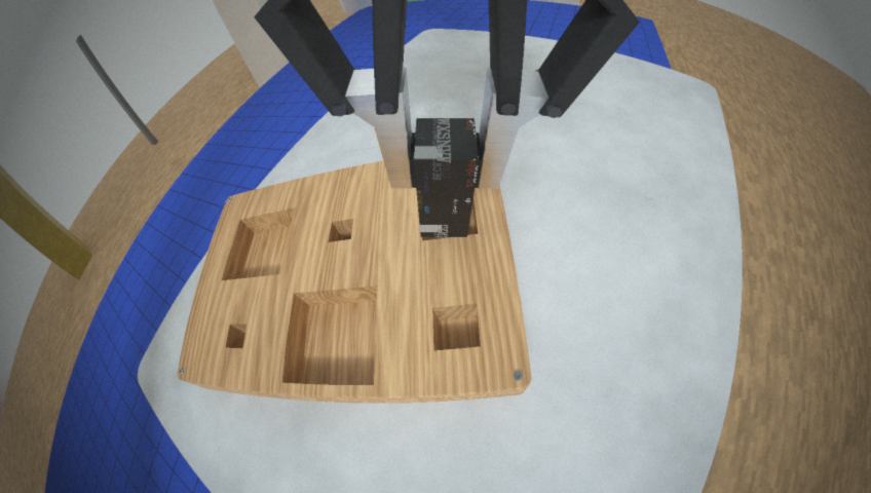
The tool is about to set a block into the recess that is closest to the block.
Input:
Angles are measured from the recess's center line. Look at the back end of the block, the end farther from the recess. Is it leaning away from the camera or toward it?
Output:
Toward it

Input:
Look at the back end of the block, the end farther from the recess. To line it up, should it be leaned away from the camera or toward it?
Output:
Away

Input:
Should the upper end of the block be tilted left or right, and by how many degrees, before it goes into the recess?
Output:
Left, 9 degrees

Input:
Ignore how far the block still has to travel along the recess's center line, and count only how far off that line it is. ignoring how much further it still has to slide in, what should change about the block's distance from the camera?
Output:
make it farther

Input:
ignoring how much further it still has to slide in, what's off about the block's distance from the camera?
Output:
it's too close

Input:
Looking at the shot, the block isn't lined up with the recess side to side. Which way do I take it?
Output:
Right

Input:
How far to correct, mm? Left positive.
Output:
-2.6 mm

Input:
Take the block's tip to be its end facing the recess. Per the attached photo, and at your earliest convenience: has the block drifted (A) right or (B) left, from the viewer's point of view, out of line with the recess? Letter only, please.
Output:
B
